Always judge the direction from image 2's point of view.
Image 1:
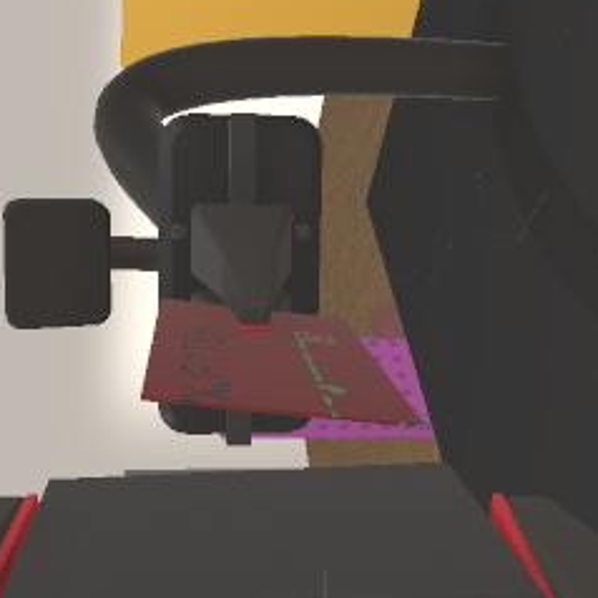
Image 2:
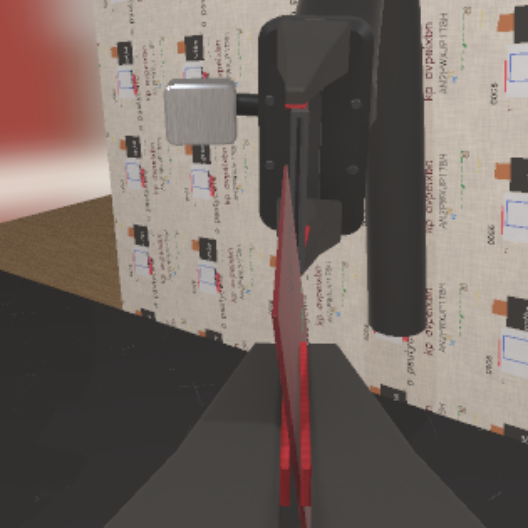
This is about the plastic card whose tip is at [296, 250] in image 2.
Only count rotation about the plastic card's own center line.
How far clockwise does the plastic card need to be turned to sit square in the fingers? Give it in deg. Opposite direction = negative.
7
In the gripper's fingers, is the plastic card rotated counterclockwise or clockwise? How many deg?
counterclockwise, 7°
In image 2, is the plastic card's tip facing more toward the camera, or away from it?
away
